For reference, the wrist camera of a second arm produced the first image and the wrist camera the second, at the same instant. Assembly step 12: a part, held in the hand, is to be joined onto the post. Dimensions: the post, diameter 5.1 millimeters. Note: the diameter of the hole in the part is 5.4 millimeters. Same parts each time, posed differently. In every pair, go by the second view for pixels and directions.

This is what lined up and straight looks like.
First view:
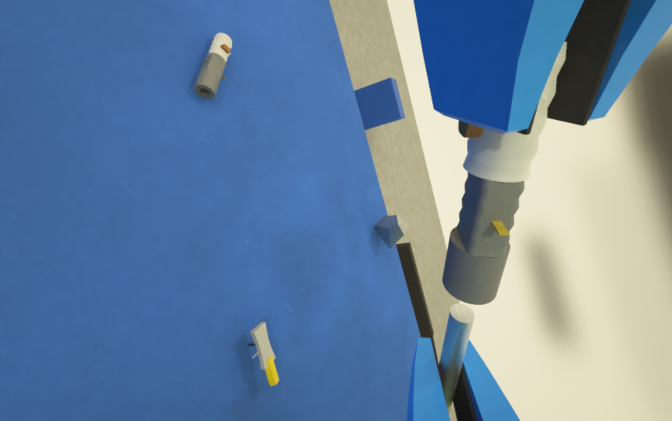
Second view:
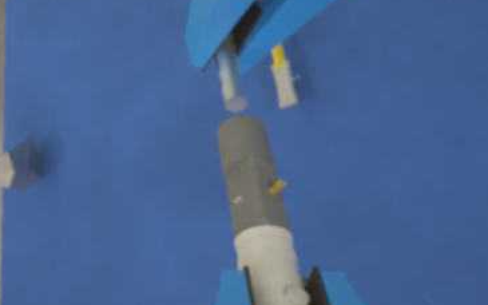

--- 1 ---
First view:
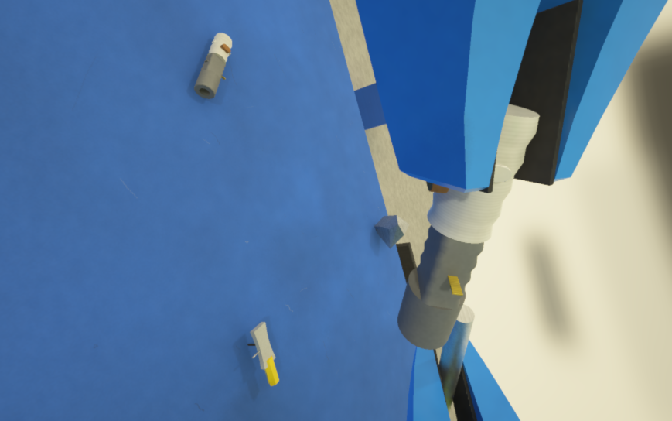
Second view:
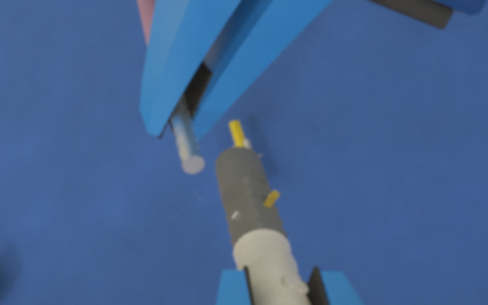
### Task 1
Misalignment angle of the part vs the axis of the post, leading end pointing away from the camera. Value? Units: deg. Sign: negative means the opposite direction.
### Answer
6
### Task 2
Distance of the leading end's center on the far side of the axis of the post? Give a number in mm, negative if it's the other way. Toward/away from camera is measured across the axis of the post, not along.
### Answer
3.3
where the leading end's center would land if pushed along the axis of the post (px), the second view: (236, 162)
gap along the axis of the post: 0.8 mm

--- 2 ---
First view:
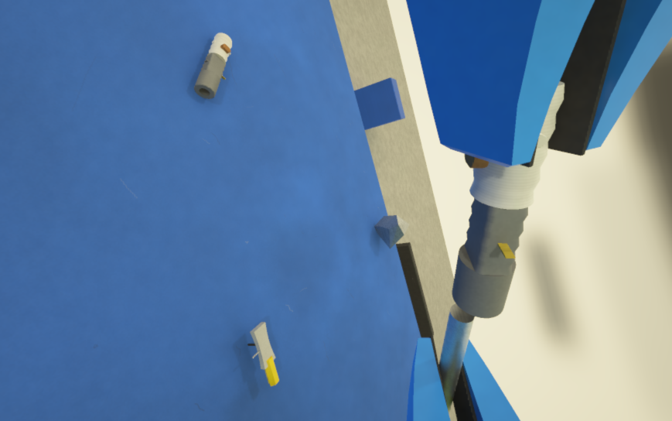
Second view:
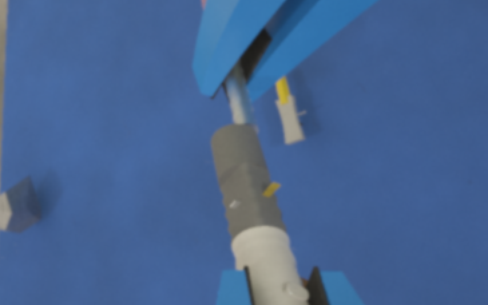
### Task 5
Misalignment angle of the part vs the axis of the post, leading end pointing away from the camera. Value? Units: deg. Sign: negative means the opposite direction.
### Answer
-1
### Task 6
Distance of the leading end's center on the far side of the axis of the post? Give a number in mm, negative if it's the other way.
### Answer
-1.0
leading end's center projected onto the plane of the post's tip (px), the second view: (232, 130)
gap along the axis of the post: 2.9 mm

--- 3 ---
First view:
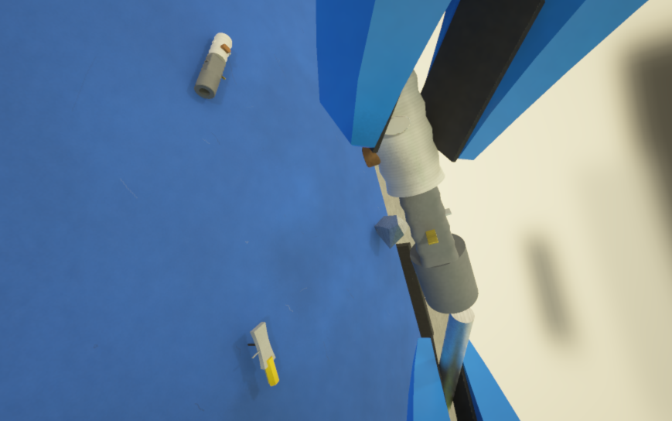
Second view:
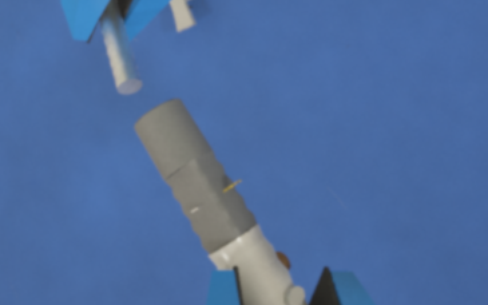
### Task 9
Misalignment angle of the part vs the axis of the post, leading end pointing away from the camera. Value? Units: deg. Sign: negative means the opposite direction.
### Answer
-16
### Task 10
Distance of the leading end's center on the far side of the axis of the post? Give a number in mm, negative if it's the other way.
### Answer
1.1
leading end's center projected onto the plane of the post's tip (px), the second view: (148, 84)
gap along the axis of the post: 6.8 mm

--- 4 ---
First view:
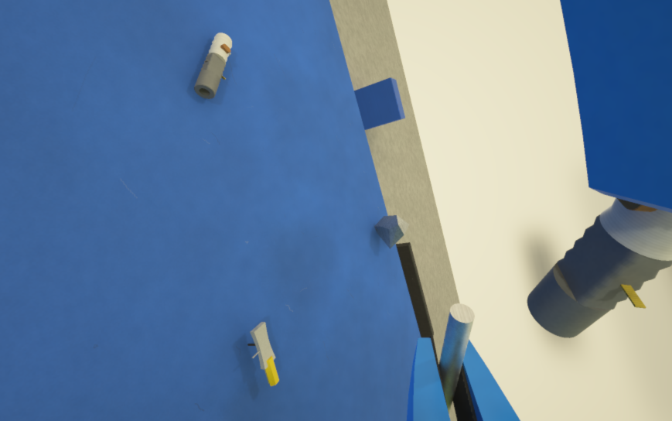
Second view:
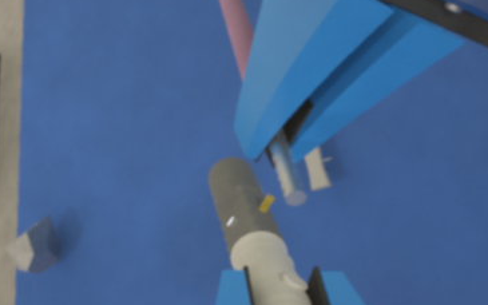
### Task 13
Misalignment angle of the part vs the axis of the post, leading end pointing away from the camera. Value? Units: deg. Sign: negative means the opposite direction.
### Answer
13
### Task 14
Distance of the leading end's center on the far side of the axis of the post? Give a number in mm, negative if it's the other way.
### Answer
-13.0
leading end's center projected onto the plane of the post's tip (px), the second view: (230, 172)
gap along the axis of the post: 1.4 mm
